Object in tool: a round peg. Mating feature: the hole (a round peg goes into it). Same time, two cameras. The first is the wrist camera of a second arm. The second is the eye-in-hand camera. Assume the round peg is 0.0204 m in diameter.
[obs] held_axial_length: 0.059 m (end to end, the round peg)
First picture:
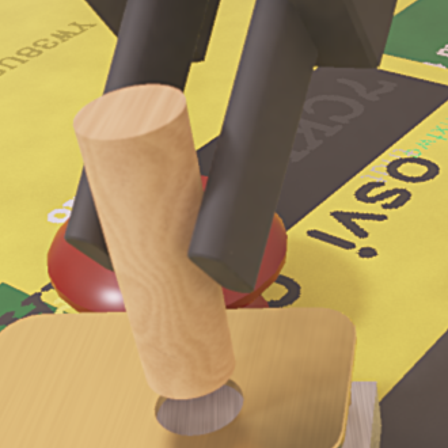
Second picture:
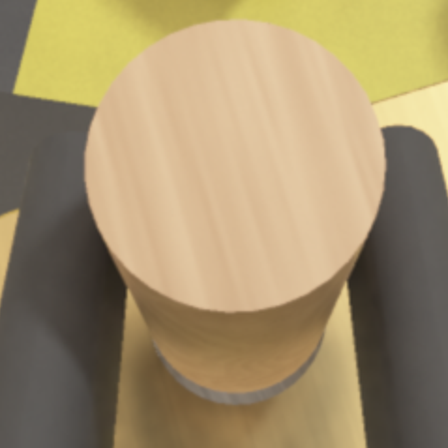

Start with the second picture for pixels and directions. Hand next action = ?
It's lined up and straight, so push it straight in.
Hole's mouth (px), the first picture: (198, 403)
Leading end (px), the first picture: (190, 368)
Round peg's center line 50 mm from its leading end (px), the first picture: (140, 157)
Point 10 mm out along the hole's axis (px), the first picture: (190, 370)
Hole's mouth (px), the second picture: (238, 311)
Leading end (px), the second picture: (237, 296)
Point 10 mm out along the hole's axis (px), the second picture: (238, 298)
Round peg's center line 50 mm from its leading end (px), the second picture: (236, 189)
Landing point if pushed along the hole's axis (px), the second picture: (237, 311)
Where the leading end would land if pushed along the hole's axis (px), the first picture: (198, 403)

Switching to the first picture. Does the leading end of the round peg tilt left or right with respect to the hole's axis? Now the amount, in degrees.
0.0°

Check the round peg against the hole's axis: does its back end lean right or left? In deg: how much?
0.0°
